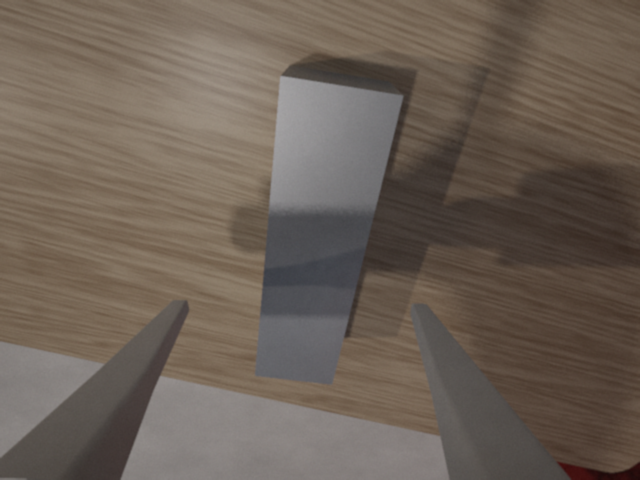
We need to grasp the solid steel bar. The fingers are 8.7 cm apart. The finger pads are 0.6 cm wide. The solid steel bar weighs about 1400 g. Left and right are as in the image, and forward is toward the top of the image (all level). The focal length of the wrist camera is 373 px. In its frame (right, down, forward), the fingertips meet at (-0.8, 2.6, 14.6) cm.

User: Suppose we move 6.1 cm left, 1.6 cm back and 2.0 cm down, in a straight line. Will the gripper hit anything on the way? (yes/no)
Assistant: yes
